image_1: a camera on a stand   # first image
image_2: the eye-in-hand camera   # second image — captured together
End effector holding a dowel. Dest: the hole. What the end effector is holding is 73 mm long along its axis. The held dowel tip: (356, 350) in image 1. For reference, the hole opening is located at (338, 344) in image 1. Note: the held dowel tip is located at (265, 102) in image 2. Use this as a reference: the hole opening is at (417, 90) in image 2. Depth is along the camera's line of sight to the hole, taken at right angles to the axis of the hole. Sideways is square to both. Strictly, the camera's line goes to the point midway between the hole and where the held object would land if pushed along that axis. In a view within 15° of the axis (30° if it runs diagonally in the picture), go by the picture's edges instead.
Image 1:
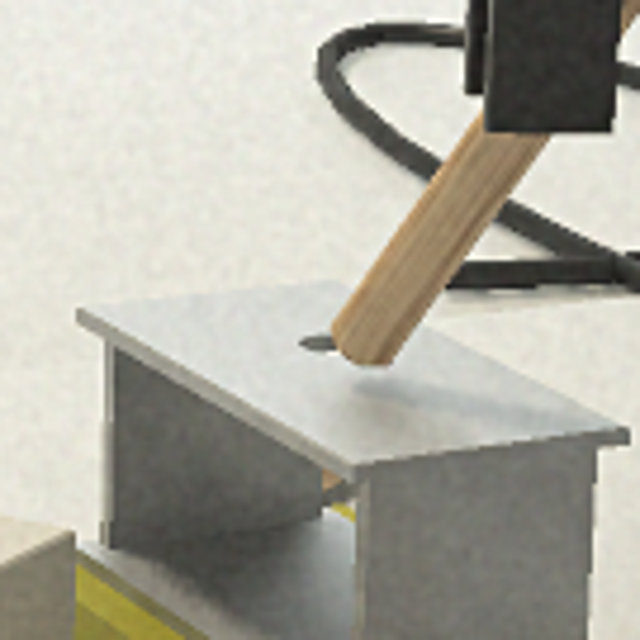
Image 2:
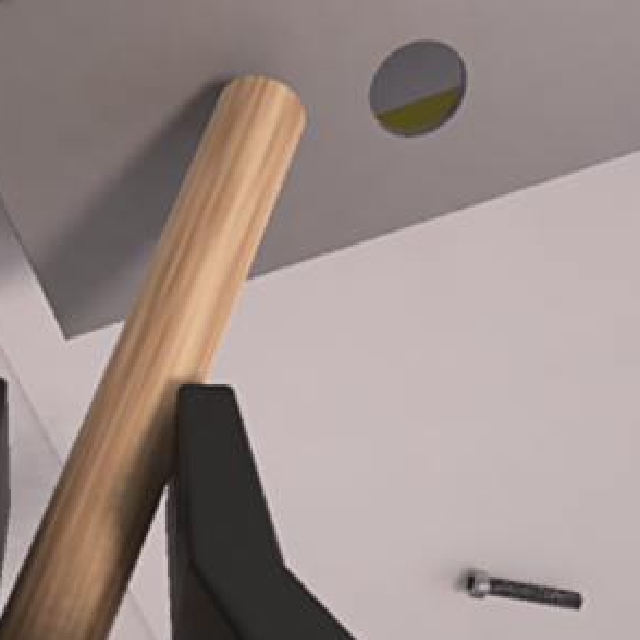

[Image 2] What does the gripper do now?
Tilt the dowel's back end 30.7° to the right and 13.1° nearer to the camera, pivoting on its tip. Shift the dowel 0.0146 m to the right and 0.0088 m further from the camera. Then push it straight in.
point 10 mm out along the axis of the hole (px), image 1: (341, 272)
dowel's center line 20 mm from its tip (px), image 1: (434, 239)
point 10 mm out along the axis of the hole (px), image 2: (438, 124)
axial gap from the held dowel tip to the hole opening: 0.0040 m
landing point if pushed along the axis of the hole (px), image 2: (261, 89)
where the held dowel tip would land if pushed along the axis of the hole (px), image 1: (355, 379)
